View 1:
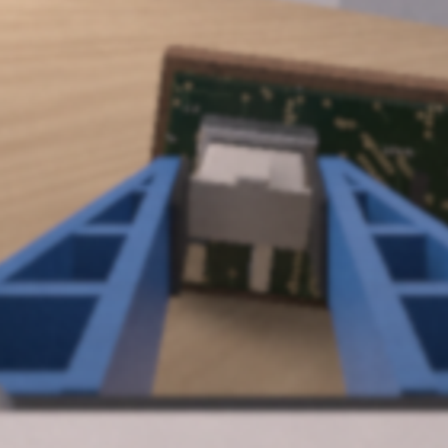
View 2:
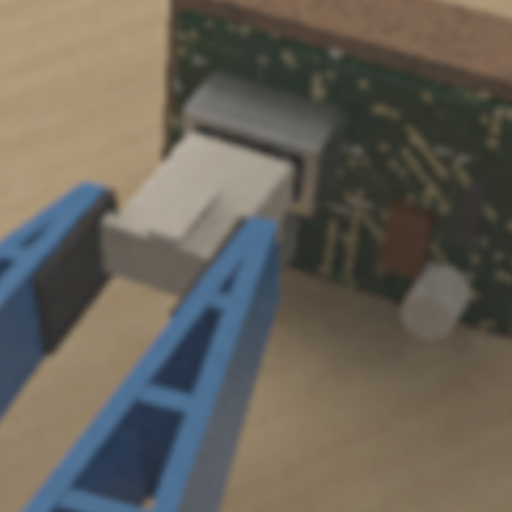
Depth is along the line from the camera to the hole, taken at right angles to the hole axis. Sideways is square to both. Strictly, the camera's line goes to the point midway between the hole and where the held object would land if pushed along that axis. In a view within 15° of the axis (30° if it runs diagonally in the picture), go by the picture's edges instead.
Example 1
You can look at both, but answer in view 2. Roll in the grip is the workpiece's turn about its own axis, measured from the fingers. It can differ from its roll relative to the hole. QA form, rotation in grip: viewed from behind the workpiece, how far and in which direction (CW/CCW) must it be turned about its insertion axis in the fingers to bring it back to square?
6° CCW

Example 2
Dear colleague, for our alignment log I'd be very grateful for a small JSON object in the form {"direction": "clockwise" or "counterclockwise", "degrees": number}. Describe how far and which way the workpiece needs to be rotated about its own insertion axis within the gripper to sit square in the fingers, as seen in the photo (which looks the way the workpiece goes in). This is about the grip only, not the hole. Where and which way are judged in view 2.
{"direction": "counterclockwise", "degrees": 6}

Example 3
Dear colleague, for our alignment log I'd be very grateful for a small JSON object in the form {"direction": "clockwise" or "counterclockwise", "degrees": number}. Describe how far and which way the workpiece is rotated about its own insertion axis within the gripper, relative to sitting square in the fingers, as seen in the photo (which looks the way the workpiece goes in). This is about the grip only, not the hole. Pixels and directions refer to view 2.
{"direction": "clockwise", "degrees": 6}
